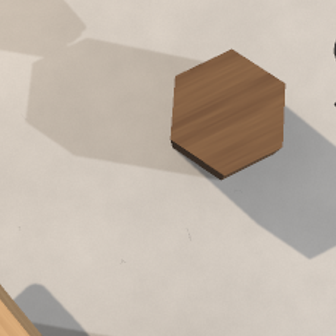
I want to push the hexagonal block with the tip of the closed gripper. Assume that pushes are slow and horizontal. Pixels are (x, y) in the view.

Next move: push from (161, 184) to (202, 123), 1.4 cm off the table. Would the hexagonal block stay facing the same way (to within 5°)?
No.
